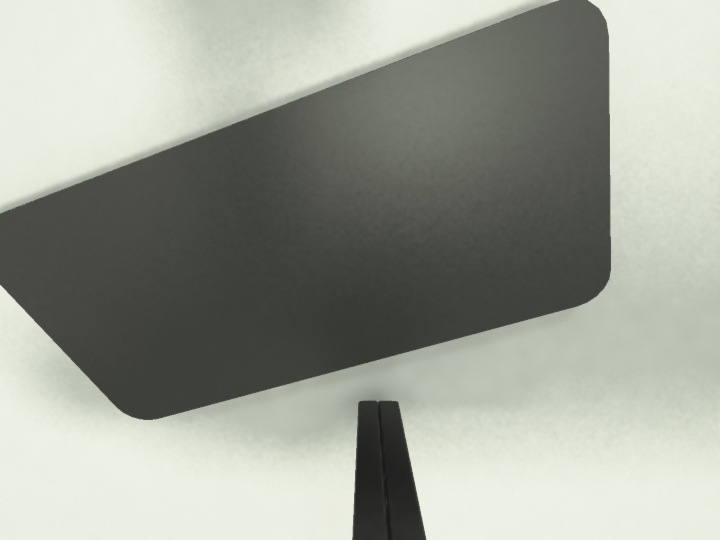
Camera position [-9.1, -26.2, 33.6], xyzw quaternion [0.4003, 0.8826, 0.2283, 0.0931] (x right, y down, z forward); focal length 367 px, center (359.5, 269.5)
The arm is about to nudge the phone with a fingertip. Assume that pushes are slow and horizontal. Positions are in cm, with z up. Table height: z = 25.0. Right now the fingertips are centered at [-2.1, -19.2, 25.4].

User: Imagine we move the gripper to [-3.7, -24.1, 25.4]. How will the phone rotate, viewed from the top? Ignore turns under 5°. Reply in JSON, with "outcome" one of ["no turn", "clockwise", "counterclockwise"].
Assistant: {"outcome": "clockwise"}

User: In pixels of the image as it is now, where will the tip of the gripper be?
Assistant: [279, 301]

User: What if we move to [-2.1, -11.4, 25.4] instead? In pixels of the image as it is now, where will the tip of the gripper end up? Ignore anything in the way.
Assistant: [521, 502]

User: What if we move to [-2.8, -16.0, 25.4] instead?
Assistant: [456, 446]

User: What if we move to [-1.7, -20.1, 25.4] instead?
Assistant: [346, 409]

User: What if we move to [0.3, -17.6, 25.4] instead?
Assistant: [363, 469]

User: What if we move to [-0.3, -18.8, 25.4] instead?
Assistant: [348, 449]
